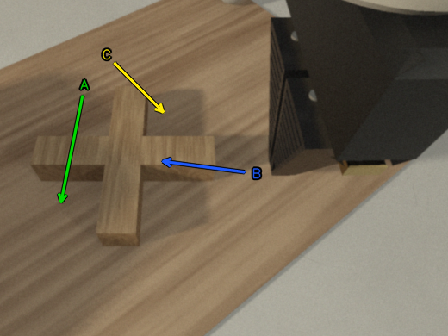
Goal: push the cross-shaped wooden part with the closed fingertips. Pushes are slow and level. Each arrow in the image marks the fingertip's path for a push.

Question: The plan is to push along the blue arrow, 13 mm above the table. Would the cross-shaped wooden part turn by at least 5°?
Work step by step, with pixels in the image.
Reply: The push goes from (244, 172) to (163, 161).
In the image, it goes mostly left.
The center of mass is at (126, 159).
The push's line passes through the center of mass.
Pushing left, through the center of mass, slides it with almost no turn.
Answer: No
